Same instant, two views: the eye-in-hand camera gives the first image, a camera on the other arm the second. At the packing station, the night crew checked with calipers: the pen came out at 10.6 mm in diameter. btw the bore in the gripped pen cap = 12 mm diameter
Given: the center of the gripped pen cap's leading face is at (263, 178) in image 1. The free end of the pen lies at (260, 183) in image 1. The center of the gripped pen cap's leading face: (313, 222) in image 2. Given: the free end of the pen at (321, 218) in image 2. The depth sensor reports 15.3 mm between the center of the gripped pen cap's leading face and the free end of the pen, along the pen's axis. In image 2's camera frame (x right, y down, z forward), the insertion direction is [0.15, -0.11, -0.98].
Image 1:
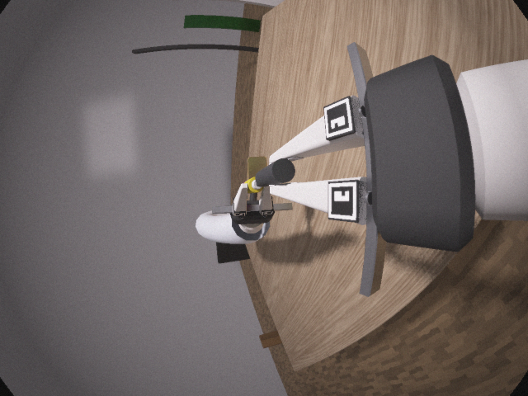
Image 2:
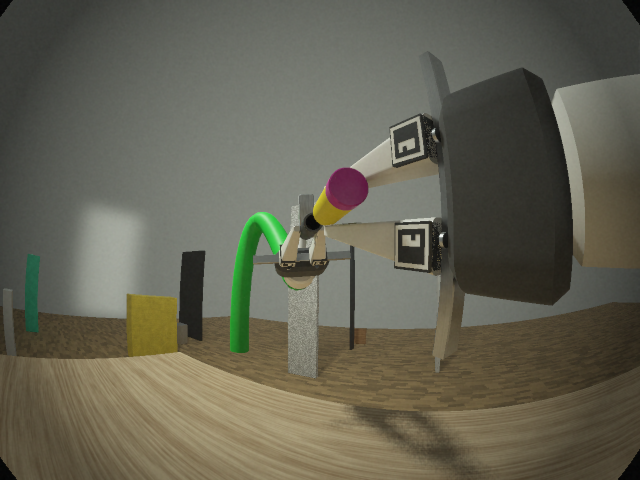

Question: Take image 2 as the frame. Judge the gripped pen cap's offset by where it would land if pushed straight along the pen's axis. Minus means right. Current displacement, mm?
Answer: 3.6 mm
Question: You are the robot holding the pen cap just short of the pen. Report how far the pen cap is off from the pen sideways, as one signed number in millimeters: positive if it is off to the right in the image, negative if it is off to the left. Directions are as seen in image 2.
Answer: -3.6 mm
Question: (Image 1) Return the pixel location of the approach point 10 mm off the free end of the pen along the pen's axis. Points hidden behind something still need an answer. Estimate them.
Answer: (262, 182)
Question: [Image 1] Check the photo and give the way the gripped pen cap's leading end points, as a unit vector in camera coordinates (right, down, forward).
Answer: [-0.22, 0.00, 0.98]
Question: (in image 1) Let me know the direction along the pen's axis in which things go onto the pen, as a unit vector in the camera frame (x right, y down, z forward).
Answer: [-0.22, 0.00, 0.98]
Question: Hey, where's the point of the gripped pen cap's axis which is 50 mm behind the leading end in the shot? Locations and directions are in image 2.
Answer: (306, 231)
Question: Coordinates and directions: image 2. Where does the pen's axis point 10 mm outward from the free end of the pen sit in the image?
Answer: (319, 220)
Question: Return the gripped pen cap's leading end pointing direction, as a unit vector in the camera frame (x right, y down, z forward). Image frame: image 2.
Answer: [0.15, -0.11, -0.98]
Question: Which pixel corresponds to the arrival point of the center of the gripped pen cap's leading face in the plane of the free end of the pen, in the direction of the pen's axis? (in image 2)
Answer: (316, 218)
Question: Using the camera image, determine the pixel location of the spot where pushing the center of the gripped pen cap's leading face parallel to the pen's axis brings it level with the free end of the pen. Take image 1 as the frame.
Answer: (259, 179)
